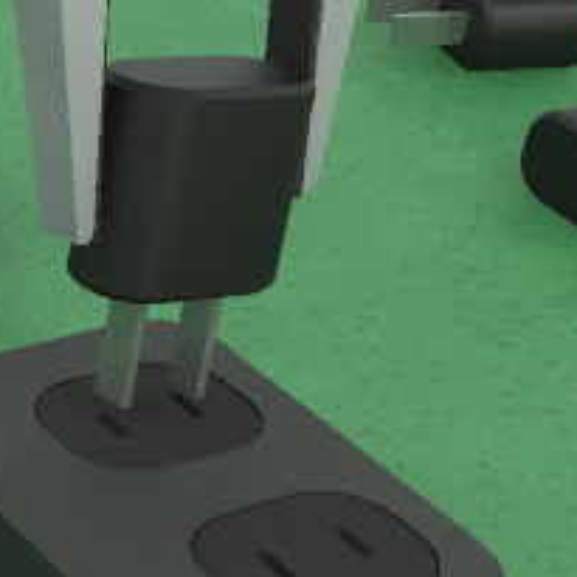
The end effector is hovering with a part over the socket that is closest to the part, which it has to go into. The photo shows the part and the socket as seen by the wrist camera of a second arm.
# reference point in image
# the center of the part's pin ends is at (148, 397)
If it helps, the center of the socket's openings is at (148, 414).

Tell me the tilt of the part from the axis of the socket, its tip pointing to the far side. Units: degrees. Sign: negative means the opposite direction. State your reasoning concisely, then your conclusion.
If it were straight, the part would be seen about 60° from end-on
It's seen about 70° from end-on
Its tail end leans 70 - 60 = 10° to the far side, so its tip points to the near side
Answer: -10
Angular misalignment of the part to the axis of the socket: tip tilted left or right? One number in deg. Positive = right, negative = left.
-1
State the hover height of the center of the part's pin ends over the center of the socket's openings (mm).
3.0
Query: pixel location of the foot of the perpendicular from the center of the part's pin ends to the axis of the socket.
(152, 396)
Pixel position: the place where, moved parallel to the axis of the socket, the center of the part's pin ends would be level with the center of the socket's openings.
(145, 416)
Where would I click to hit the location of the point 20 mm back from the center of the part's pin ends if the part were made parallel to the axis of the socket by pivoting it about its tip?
(170, 265)
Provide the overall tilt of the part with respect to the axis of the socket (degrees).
10
